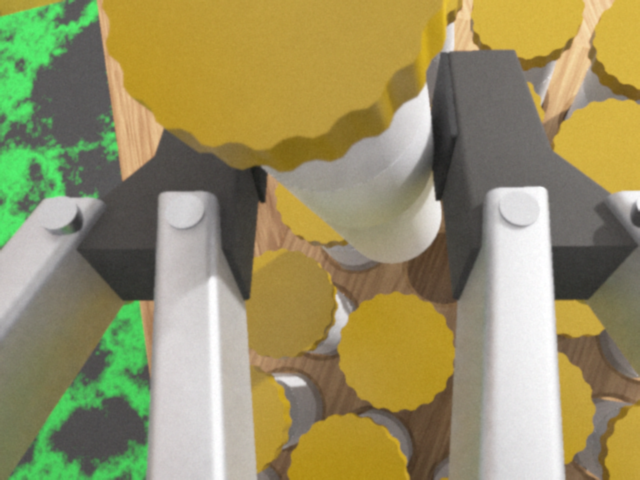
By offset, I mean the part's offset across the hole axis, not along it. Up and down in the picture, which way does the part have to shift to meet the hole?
Down
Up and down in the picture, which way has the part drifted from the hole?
Up
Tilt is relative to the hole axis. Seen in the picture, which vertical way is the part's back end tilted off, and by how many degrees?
Down, 3°
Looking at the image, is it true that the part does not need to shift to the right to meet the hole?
No
